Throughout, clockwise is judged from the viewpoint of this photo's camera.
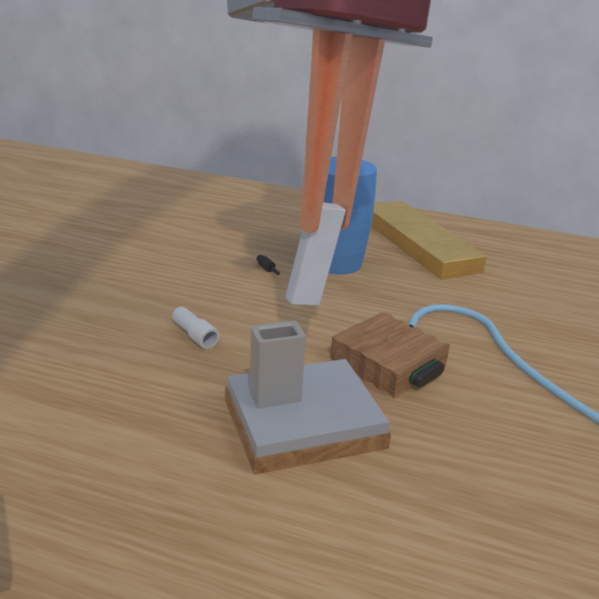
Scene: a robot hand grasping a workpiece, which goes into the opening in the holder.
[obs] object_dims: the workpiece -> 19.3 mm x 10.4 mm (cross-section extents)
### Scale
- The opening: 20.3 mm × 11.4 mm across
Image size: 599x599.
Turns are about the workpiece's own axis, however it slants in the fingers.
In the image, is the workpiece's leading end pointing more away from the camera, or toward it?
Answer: Away
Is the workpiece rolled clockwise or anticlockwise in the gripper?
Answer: Clockwise
